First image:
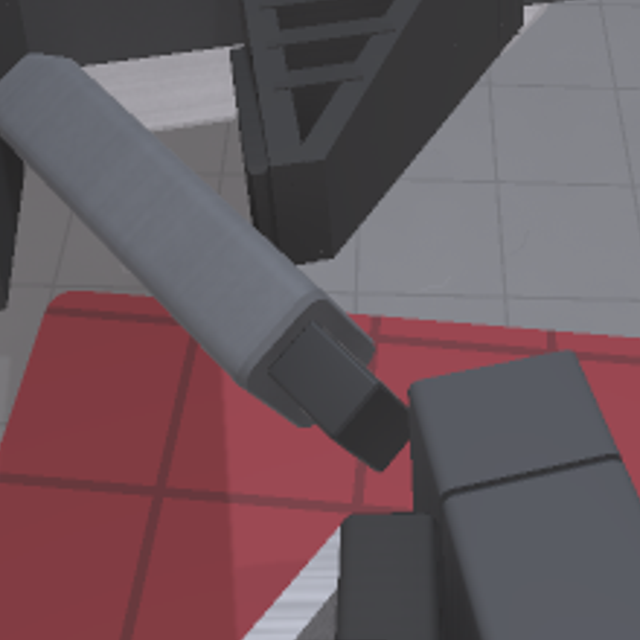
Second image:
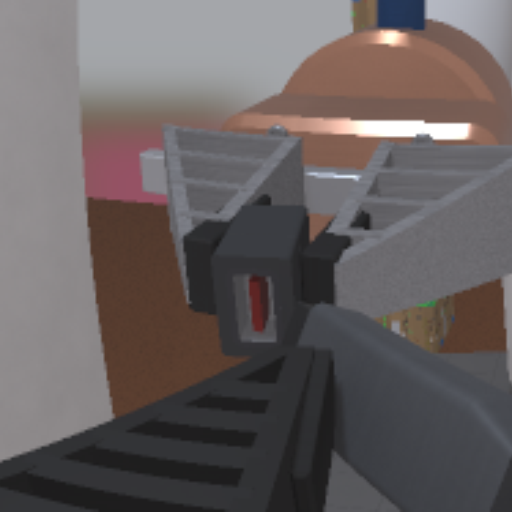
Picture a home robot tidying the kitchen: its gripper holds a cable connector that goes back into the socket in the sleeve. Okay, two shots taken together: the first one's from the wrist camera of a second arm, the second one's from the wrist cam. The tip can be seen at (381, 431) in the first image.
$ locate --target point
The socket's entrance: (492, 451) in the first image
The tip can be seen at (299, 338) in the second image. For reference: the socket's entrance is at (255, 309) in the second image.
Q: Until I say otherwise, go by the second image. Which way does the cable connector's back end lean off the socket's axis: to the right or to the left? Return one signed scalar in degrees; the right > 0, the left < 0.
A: 26
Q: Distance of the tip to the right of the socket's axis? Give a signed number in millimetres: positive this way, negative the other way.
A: 7.5
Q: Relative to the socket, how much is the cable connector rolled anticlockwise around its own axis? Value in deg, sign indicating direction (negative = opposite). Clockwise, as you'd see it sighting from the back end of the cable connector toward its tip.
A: -26
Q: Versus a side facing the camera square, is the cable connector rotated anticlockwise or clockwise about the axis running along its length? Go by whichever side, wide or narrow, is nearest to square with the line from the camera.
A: Anticlockwise
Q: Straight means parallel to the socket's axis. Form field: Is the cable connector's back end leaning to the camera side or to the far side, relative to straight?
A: The back end leans 18° to the camera side.
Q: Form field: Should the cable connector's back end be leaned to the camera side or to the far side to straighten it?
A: The back end should be leaned 18° to the far side.
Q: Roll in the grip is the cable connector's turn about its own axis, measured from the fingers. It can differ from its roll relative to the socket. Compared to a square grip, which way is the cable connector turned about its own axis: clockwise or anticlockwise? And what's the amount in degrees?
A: Clockwise, 24°
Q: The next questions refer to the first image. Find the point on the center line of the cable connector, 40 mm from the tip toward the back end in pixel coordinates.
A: (92, 148)
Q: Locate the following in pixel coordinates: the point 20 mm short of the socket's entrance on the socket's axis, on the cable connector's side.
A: (427, 261)
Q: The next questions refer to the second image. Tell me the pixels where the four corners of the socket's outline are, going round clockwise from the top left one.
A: (232, 274), (271, 276), (277, 342), (239, 340)
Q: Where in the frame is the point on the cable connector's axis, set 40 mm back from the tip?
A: (458, 455)
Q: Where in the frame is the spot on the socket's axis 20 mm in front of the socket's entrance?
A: (229, 377)
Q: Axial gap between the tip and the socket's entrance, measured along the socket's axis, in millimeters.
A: 5.4 mm
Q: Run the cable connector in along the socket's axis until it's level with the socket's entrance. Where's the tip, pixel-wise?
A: (303, 322)
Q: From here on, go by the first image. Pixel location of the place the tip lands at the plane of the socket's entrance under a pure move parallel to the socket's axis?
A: (396, 490)
